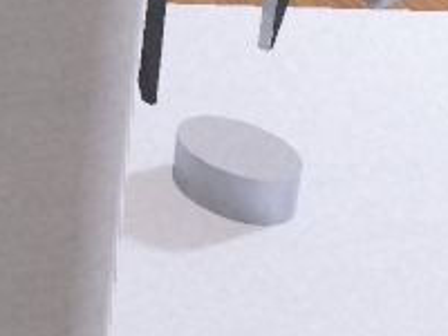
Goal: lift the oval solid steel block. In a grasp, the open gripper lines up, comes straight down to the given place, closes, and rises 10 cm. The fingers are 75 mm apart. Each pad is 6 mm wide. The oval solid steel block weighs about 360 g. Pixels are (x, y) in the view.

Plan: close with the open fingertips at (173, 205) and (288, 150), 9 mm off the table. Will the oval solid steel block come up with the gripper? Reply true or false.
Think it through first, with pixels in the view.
Way in: clear.
The fingers overlap it by 13 mm from their tips.
Width at the pads: 41 mm
Once gripped, the pads press on it head-on.
Weight: about 360 g
Center of mass: (235, 169), 1 mm horizontally from the middle of where it's gripped
The pads can hold that.
Answer: true
